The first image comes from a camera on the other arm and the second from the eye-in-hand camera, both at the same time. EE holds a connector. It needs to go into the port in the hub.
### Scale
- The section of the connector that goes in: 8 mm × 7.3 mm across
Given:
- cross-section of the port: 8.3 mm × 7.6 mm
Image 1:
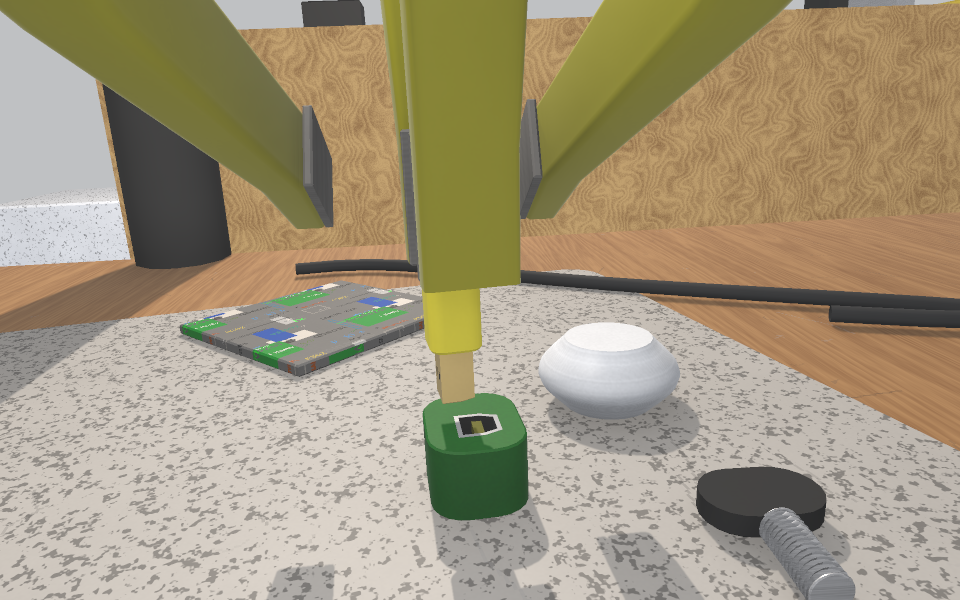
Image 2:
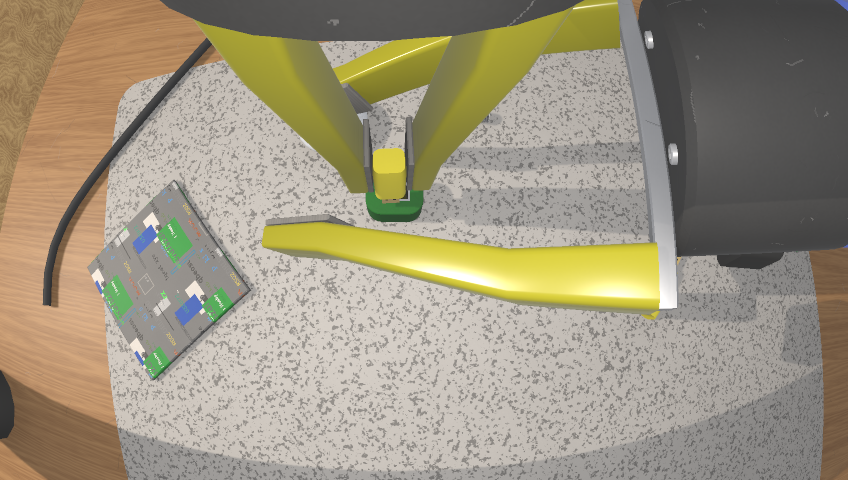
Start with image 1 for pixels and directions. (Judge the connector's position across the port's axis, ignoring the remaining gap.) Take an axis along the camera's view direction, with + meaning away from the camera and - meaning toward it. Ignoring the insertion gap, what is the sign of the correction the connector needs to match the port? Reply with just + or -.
-
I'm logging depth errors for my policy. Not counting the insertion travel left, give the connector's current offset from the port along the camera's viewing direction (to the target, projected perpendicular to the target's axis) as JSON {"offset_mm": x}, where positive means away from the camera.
{"offset_mm": 3.8}
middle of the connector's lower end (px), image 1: (456, 395)
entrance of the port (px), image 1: (478, 424)
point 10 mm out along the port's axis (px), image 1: (475, 381)
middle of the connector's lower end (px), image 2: (390, 195)
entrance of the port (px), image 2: (399, 191)
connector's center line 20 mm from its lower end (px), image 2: (389, 181)
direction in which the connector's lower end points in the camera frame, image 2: [-0.06, 0.20, 0.98]
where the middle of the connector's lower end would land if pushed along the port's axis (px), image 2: (390, 199)
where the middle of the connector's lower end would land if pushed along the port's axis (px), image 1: (457, 417)
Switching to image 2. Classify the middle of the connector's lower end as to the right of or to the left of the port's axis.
left
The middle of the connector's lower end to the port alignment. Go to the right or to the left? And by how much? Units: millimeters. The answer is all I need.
right, 4.4 mm
